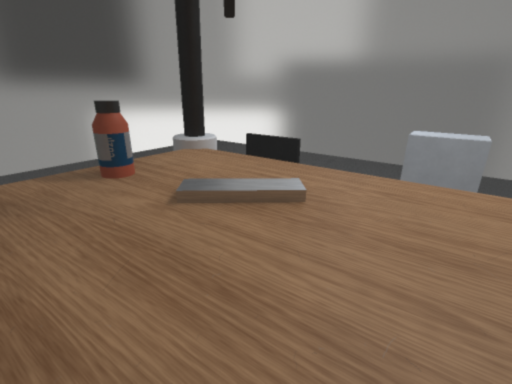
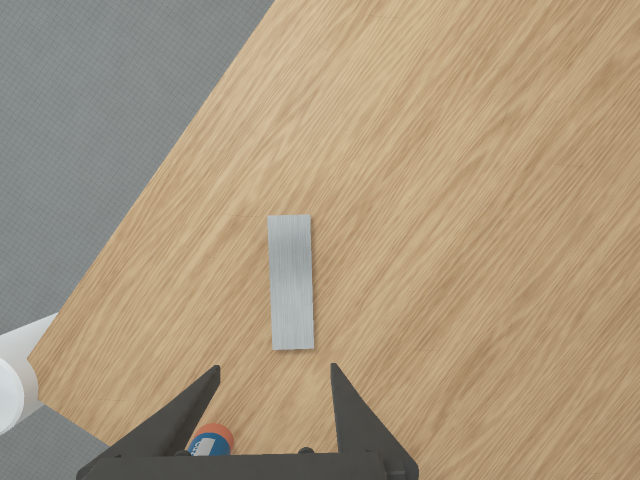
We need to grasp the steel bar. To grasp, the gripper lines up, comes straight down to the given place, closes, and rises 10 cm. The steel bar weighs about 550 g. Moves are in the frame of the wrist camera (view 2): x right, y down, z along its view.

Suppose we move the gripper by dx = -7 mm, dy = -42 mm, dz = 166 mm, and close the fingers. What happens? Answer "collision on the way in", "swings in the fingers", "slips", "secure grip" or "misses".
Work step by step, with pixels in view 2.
Open fingertips: (262, 265) and (318, 264)
Their height above the table: 5 mm
Way in: clear.
The fingers overlap it by 8 mm from their tips.
Width at the pads: 40 mm
Once gripped, the pads press on it head-on.
Weight: about 550 g
Center of mass: (291, 281), 16 mm horizontally from the middle of where it's gripped
The pads can hold that.
Answer: secure grip

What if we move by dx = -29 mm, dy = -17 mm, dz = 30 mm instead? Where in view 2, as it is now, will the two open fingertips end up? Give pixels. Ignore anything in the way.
(186, 325) and (280, 323)

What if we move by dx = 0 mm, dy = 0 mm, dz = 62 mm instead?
(246, 338) and (327, 337)

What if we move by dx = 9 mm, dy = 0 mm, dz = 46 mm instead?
(256, 345) and (343, 344)
